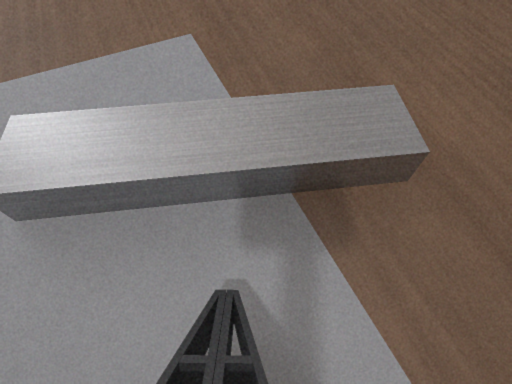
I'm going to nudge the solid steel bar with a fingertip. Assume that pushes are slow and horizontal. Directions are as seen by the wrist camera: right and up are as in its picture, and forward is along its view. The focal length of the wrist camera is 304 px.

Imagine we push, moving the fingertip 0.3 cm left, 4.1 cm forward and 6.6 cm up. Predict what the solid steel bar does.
It slides, and turns counterclockwise by about 15° (seen from above).

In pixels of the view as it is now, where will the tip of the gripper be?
(228, 136)

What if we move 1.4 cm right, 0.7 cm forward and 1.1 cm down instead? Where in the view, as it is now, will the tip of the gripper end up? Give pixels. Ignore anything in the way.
(267, 325)

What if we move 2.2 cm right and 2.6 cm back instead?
(299, 340)
